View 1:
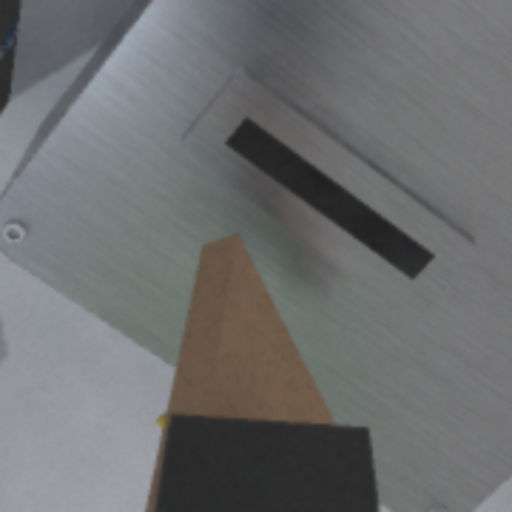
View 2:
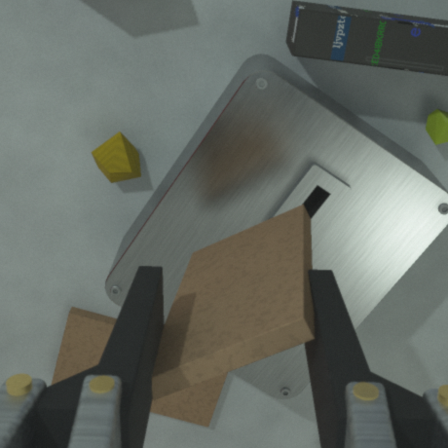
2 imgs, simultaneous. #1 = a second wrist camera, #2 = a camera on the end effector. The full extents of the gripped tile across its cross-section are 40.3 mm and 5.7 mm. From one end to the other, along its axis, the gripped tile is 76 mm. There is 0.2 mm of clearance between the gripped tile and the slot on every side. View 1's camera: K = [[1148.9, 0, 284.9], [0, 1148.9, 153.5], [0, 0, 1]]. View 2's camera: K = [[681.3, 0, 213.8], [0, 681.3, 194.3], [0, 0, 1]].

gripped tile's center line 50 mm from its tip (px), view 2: [236, 306]
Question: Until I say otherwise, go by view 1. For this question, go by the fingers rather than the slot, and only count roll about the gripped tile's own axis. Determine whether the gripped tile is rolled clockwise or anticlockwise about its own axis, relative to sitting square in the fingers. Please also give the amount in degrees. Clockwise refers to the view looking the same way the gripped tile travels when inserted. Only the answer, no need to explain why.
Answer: anticlockwise, 28°
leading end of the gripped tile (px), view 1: [275, 343]
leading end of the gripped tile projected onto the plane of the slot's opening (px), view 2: [249, 211]
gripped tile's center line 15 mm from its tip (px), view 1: [269, 406]
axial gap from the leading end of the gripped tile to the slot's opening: 22.2 mm
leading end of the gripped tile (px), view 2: [250, 236]
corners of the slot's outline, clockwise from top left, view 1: [246, 116], [436, 255], [413, 280], [224, 143]
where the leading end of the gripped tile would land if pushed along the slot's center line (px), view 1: [276, 275]
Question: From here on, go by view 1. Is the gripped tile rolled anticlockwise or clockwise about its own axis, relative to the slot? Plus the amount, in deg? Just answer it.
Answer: clockwise, 28°
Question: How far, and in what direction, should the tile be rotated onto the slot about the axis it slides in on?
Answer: 28 degrees counterclockwise
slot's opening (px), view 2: [290, 232]
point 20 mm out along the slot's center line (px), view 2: [294, 256]
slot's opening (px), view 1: [332, 200]
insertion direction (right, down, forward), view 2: [0.04, -0.35, 0.94]
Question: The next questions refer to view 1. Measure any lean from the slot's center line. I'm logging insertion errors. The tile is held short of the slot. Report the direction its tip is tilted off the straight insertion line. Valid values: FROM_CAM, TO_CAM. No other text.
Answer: TO_CAM
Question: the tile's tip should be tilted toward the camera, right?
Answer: no
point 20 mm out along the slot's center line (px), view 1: [337, 255]
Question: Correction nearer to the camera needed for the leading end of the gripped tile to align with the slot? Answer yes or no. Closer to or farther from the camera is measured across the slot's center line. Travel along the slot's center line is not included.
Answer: yes
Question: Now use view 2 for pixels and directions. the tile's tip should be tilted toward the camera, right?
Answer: yes
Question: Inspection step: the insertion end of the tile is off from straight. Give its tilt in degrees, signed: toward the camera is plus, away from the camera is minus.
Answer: -3°
